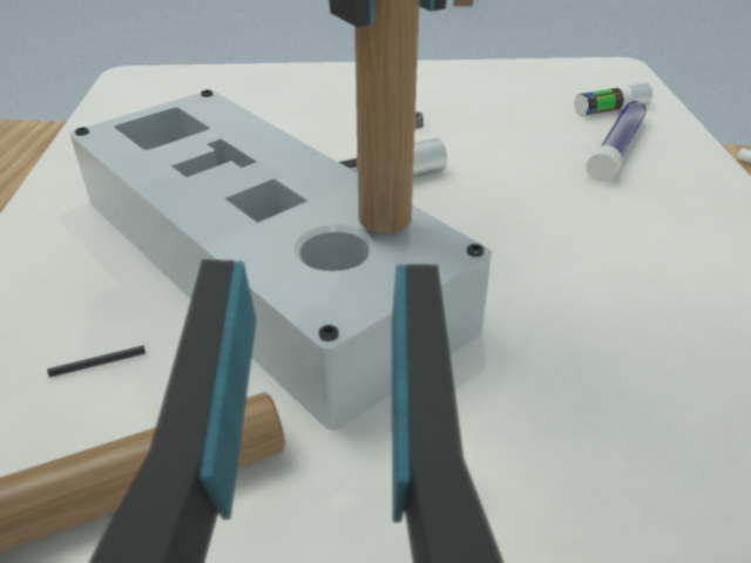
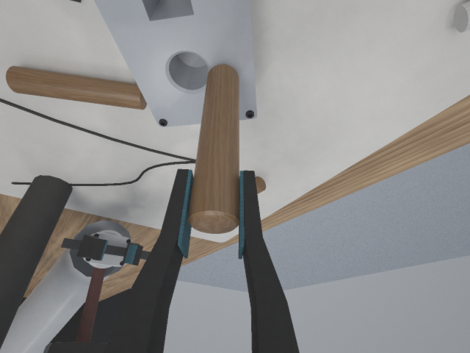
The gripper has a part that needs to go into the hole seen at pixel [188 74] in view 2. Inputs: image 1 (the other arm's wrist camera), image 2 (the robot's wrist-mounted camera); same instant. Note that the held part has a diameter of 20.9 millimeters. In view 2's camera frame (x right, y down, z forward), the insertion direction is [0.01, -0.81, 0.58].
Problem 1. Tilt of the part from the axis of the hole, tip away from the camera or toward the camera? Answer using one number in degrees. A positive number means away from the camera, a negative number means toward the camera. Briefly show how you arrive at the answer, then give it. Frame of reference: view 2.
If it were straight, the part would be seen about 32° from end-on
It's seen about 33° from end-on
Its back end leans 33 - 32 = 1° away from the camera, so its tip points toward the camera
So: -1
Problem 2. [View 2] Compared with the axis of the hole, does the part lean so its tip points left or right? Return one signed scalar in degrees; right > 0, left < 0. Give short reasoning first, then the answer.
Tip at (223, 78)
50 mm back along its center line: (219, 133)
If it were straight, that would be at (219, 132)
The difference has a component of 0.1 px right
At about 1.88 px/mm, that's 0.1 / 1.88 = 0.1 mm
Its back end leans asin(0.1 / 50) = 0° that way
So: 0
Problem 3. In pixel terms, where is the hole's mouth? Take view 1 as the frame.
(334, 246)
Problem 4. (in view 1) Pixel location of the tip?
(385, 220)
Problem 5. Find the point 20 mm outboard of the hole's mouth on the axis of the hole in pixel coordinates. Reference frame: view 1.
(332, 201)
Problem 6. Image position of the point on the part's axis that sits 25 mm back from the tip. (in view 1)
(385, 163)
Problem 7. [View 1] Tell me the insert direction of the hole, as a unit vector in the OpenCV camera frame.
[0.00, 0.79, 0.61]
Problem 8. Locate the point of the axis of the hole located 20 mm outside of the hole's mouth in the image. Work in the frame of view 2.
(184, 92)
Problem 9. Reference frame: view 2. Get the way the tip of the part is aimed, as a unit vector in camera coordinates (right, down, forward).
[0.01, -0.82, 0.58]
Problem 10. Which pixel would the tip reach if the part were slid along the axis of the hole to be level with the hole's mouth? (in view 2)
(223, 75)
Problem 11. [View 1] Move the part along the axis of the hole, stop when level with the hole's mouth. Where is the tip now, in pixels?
(385, 228)
